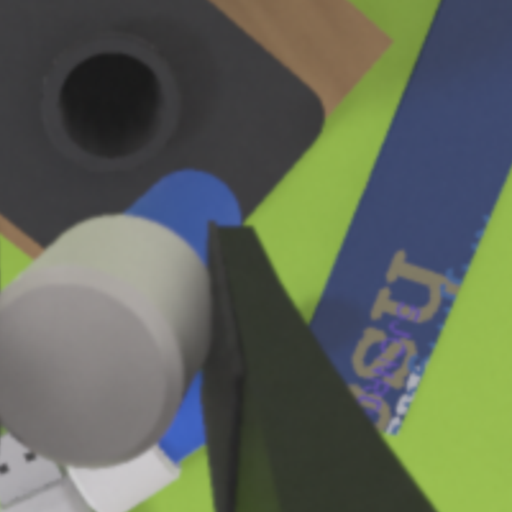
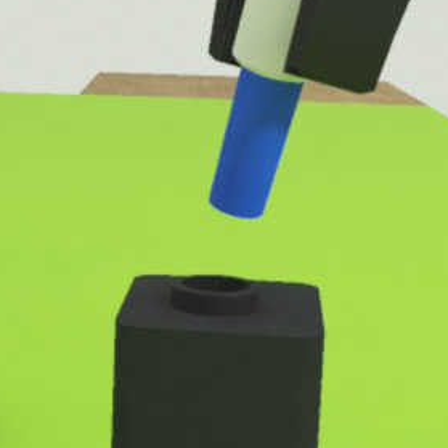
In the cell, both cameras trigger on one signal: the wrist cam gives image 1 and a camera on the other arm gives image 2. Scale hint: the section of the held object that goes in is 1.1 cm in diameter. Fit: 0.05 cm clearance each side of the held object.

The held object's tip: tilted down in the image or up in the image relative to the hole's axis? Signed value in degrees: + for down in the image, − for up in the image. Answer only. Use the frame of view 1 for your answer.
-1
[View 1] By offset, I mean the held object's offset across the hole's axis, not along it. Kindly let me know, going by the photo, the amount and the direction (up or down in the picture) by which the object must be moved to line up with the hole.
Up, 10.0 mm
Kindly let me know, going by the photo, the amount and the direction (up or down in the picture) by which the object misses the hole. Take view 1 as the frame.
Down, 10.0 mm
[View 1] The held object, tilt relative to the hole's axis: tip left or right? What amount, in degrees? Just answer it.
18° right
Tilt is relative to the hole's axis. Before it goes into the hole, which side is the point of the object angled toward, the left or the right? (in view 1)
It's angled toward the right.
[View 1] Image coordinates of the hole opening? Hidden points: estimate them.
[111, 105]
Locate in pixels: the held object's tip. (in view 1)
[191, 218]
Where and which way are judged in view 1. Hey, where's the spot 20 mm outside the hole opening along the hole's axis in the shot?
[121, 138]
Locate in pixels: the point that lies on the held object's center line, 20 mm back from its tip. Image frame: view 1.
[146, 277]
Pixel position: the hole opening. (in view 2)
[215, 283]
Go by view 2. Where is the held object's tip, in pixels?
[235, 205]
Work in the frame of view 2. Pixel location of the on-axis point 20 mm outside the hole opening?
[220, 170]
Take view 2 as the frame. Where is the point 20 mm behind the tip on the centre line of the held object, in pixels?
[264, 103]
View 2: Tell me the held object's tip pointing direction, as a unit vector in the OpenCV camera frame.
[-0.20, 0.89, 0.41]
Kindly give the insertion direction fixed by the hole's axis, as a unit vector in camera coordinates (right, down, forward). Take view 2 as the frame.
[-0.03, 0.98, 0.17]
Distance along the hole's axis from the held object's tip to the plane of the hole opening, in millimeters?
11.8 mm
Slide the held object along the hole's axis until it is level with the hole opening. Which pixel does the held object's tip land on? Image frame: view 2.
[232, 269]
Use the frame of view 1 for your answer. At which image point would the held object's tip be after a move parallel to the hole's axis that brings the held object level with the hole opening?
[180, 192]
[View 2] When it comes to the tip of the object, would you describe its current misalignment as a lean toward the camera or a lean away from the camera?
Away
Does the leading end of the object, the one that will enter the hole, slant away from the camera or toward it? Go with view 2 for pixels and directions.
away
